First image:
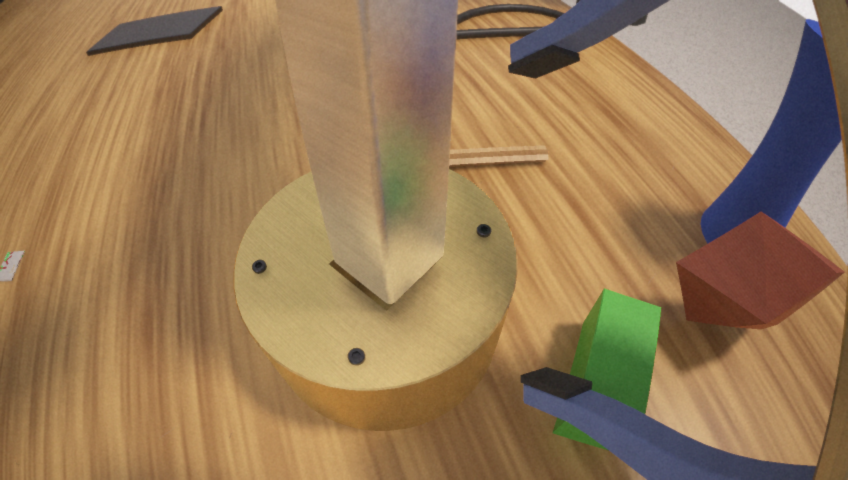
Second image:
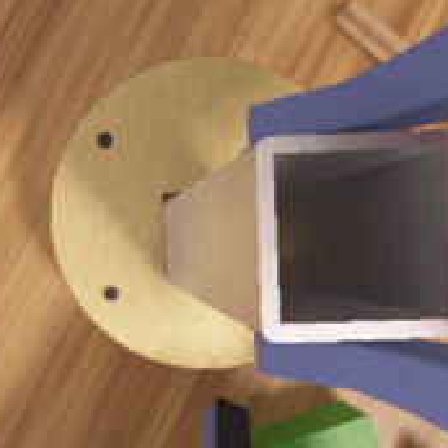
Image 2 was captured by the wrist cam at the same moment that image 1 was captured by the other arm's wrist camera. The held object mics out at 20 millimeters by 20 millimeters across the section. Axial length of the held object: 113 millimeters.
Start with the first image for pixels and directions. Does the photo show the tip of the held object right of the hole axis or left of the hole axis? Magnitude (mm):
1 mm right
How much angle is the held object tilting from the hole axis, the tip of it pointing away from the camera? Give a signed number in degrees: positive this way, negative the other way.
0
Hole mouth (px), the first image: [385, 260]
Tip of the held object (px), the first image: [388, 255]
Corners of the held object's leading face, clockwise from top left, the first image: [331, 259], [387, 212], [446, 252], [390, 306]
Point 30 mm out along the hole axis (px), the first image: [374, 173]
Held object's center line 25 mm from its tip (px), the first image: [381, 182]
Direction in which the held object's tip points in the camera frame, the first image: [0.00, 0.62, 0.78]
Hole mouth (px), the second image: [206, 233]
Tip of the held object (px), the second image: [206, 242]
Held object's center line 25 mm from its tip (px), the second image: [223, 241]
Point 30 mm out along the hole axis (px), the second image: [225, 230]
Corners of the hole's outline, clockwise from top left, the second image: [161, 192], [247, 189], [251, 275], [164, 278]
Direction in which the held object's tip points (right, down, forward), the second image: [0.04, -0.02, 1.00]
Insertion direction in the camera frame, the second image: [0.04, -0.01, 1.00]
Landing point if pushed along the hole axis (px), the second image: [204, 242]
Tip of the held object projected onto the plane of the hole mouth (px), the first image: [389, 266]
